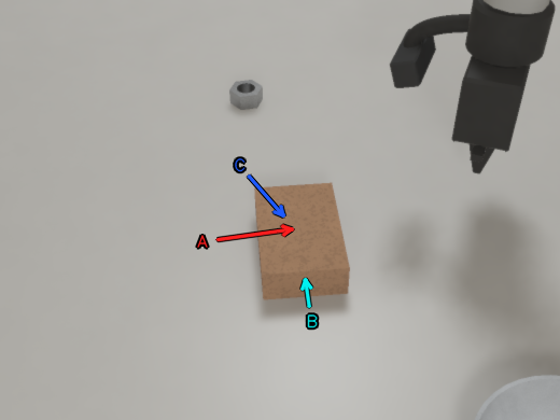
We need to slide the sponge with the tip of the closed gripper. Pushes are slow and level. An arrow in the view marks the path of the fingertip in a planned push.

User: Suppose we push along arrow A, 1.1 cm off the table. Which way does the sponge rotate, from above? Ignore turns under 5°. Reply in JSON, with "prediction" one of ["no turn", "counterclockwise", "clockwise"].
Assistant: {"prediction": "clockwise"}
